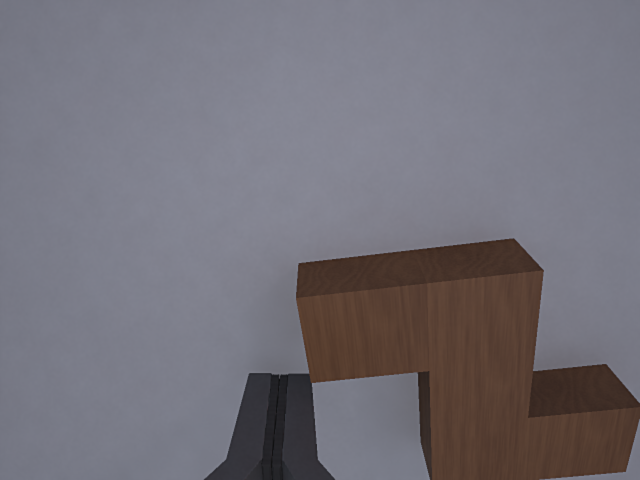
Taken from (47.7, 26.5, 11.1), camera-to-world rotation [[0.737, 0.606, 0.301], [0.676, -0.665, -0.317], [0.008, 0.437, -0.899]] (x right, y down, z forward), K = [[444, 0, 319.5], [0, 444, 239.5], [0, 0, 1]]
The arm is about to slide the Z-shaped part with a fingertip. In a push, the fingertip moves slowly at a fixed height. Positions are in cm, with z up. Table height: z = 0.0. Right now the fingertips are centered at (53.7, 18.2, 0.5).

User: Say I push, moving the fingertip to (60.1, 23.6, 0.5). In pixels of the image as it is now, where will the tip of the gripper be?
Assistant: (540, 390)

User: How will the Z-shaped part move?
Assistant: It slides, and turns counterclockwise by about 30° (seen from above).
